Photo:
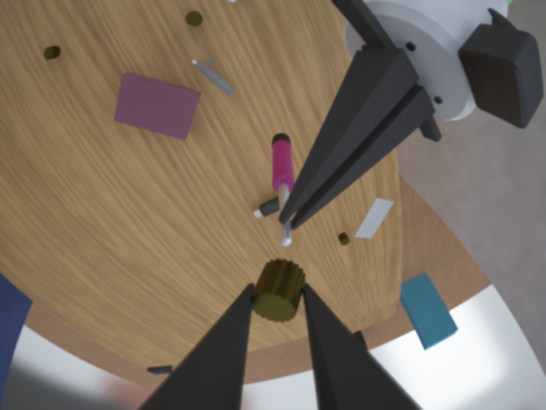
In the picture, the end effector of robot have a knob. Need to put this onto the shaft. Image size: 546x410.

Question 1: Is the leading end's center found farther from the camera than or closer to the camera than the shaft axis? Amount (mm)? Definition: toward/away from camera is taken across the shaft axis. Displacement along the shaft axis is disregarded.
farther, 1 mm

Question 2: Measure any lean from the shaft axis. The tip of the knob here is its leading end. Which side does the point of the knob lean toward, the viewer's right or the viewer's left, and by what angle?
The viewer's right, 16°

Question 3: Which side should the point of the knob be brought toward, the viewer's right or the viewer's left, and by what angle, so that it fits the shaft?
The viewer's left, 16°

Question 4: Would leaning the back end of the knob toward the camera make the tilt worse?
Yes

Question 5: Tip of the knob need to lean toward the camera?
Yes

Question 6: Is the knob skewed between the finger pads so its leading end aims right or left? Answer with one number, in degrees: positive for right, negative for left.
16

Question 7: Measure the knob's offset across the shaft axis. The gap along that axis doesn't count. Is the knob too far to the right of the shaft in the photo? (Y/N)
N

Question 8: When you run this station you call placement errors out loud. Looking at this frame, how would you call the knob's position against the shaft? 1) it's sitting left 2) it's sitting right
1
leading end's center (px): (284, 274)
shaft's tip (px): (285, 244)
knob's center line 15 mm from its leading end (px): (274, 302)
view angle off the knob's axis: 48°
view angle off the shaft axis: 53°
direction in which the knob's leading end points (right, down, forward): [0.29, -0.49, 0.82]
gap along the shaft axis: 15 mm
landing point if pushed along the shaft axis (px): (283, 245)
